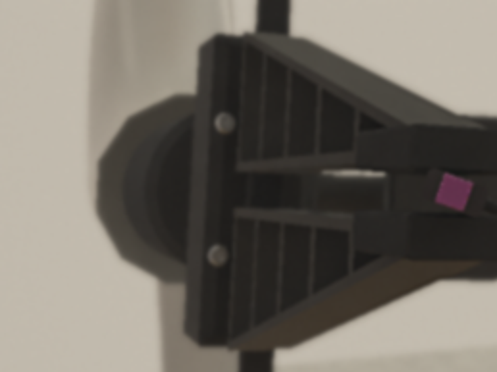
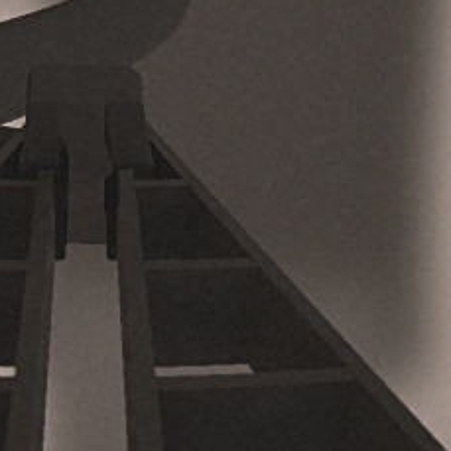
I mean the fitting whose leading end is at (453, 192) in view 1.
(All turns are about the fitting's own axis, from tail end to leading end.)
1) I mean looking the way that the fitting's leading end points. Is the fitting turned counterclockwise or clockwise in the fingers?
Counterclockwise
